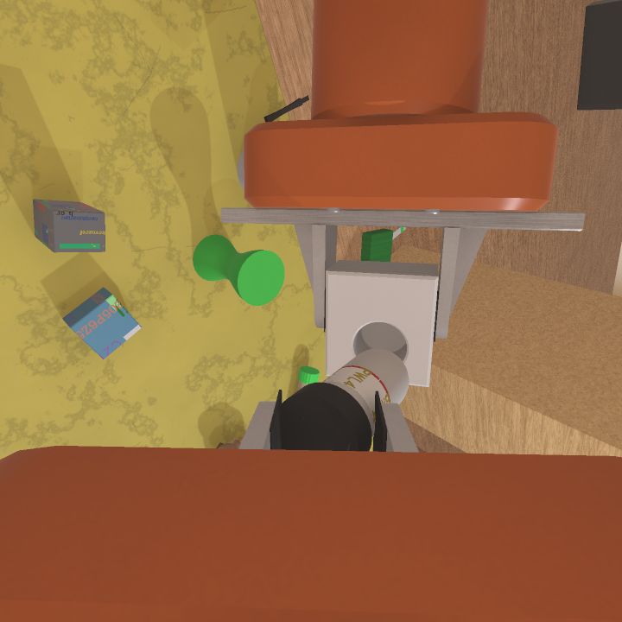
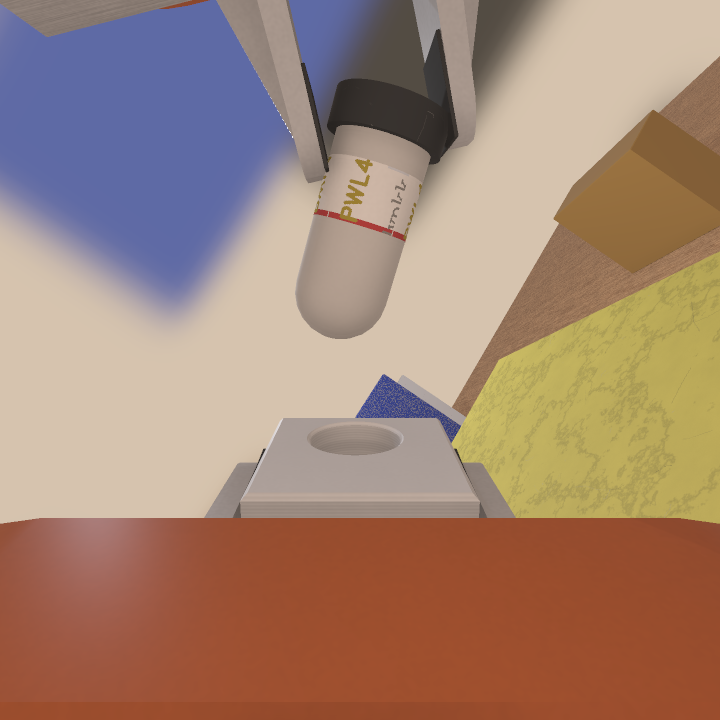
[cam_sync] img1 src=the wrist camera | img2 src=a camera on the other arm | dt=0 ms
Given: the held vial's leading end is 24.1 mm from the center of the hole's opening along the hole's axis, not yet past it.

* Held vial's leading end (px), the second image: (329, 336)
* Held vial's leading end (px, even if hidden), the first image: (388, 368)

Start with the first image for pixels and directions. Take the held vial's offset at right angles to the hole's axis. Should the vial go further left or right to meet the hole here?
left

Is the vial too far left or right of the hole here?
right
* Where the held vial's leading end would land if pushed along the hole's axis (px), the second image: (330, 440)
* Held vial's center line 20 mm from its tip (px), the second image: (354, 245)
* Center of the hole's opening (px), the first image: (379, 348)
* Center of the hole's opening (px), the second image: (355, 436)
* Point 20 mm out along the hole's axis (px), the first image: (373, 368)
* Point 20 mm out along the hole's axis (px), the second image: (355, 352)

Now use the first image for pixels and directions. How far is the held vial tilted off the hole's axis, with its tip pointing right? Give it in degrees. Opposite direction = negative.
16
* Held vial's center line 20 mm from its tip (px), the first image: (363, 392)
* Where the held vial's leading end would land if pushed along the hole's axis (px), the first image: (394, 343)

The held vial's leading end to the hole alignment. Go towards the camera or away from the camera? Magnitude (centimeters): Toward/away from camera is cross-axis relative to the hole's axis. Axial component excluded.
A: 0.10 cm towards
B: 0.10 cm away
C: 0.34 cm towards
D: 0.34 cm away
D

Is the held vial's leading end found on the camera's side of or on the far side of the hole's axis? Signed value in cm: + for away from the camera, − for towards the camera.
-0.34

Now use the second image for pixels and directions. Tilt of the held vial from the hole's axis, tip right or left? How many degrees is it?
16 degrees left

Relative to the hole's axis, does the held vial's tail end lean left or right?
Right
